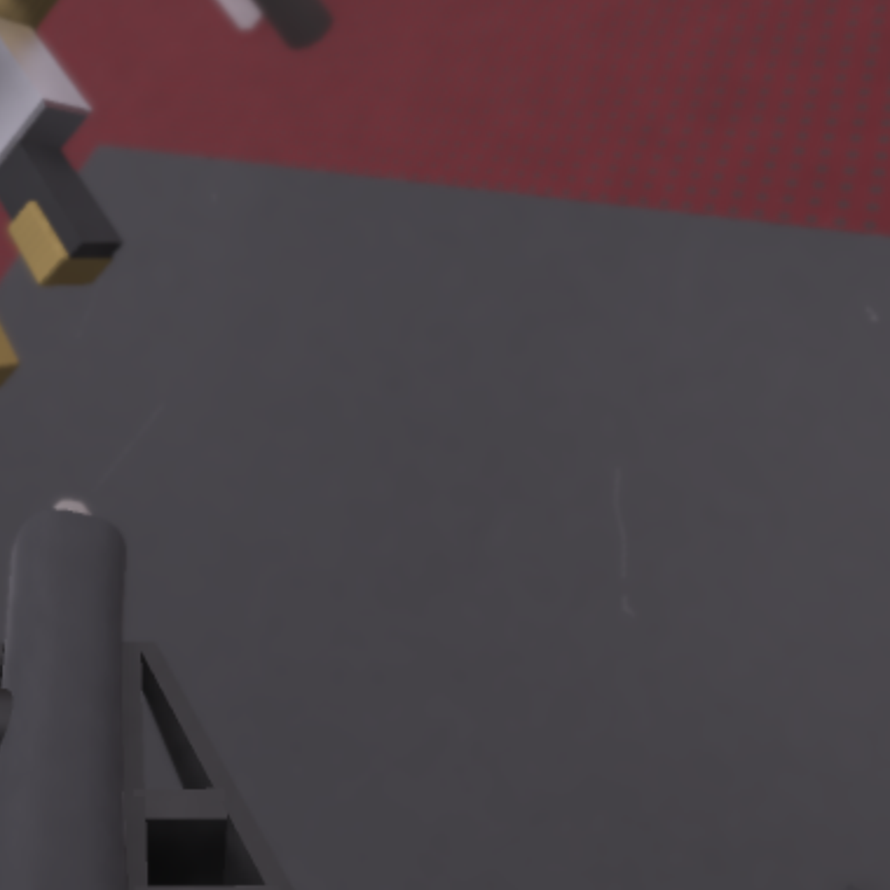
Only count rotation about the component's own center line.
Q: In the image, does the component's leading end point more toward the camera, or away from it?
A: away

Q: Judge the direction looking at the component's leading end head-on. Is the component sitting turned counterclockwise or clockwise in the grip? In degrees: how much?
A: counterclockwise, 15 degrees

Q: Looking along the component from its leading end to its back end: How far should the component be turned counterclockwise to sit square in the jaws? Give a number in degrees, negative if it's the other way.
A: -15

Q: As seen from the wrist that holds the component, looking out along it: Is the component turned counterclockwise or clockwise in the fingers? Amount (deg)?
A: clockwise, 15 degrees

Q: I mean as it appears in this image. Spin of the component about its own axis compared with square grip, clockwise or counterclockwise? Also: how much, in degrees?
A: clockwise, 15 degrees
